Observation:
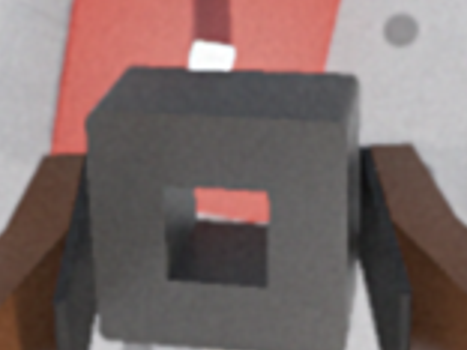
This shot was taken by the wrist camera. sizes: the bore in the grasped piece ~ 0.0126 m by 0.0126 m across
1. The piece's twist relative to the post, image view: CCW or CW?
CCW
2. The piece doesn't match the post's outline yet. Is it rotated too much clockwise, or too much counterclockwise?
It's rotated too much counterclockwise.
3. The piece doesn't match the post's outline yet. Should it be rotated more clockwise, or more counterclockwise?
It should be rotated more clockwise.
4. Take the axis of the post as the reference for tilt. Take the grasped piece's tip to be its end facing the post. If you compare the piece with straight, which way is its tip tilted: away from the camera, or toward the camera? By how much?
Away from the camera, 3 degrees
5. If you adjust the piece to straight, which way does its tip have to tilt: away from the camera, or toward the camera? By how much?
Toward the camera, 3 degrees
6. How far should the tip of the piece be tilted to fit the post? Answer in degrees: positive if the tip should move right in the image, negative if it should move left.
-12°
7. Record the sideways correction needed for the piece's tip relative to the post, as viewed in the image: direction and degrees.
Left, 12°
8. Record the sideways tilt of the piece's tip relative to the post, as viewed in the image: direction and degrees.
Right, 12°
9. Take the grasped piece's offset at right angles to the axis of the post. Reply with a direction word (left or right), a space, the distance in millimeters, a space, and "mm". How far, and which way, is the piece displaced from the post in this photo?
right 4.2 mm
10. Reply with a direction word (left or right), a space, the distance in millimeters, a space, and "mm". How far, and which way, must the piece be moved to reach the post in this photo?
left 4.2 mm
